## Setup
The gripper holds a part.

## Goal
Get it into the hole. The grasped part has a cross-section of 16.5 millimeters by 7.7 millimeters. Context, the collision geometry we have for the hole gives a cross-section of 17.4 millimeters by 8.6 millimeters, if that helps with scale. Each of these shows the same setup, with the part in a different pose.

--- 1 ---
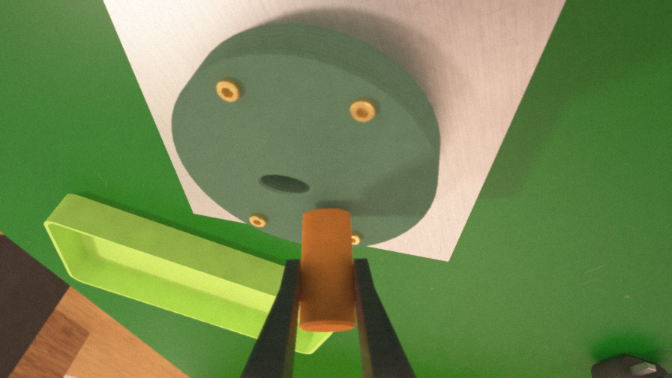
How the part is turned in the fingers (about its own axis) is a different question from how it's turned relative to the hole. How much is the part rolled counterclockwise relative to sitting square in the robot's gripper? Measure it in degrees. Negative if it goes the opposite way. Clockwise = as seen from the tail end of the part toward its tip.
+2
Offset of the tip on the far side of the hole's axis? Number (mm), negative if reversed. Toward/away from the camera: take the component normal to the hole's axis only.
+5.2
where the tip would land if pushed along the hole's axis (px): [327, 209]
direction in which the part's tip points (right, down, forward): [-0.02, -0.78, 0.62]
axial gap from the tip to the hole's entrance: 1.8 mm

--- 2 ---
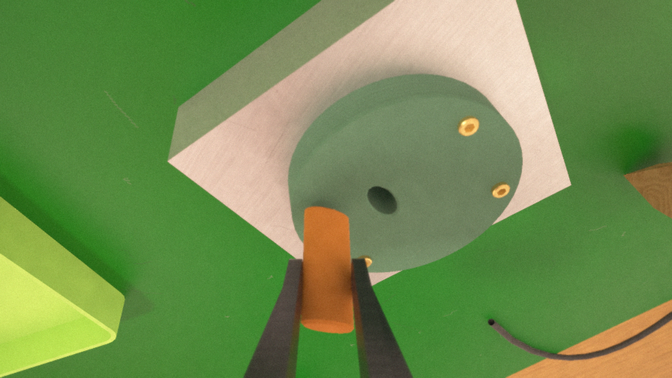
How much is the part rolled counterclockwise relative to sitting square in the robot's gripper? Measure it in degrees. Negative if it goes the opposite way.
-25
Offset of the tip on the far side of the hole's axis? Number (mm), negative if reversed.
-6.4
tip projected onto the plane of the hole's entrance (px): [325, 205]
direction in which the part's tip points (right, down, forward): [-0.02, -0.78, 0.62]
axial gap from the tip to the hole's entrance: 3.6 mm

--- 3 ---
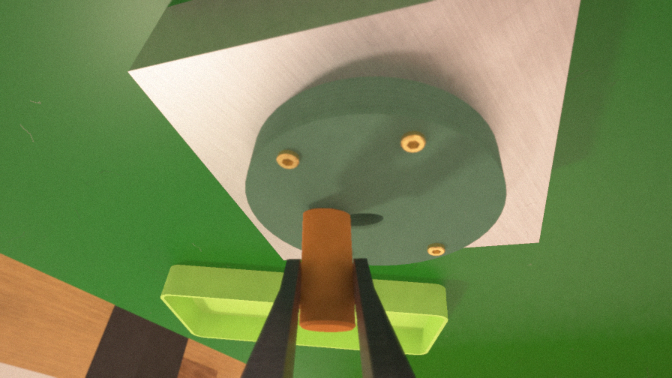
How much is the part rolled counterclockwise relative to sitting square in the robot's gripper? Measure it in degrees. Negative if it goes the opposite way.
-7
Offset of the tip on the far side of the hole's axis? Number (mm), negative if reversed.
-4.9
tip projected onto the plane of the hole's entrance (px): [327, 211]
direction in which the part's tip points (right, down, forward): [-0.02, -0.78, 0.62]
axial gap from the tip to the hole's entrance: 0.8 mm

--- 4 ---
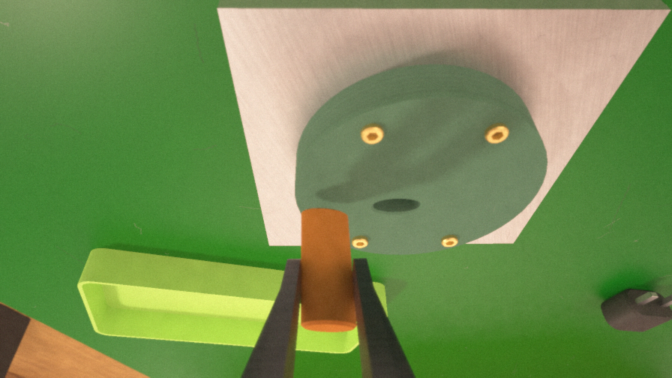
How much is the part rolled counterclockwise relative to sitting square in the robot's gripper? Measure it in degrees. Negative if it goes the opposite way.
-13
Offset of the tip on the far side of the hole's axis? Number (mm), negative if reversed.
-7.2
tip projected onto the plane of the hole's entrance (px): [324, 200]
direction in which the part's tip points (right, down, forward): [-0.05, -0.78, 0.62]
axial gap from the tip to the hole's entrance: 5.7 mm

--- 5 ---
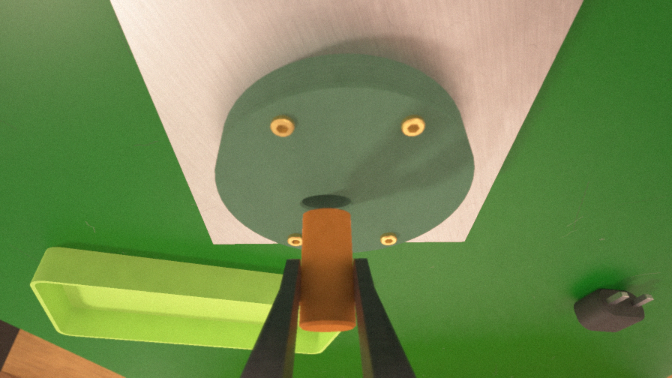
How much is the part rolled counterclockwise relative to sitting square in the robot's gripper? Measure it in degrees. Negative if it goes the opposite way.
0
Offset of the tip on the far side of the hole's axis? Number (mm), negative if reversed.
0.0
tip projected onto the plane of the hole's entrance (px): [326, 203]
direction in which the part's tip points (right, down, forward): [-0.02, -0.78, 0.62]
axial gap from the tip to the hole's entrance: 4.2 mm
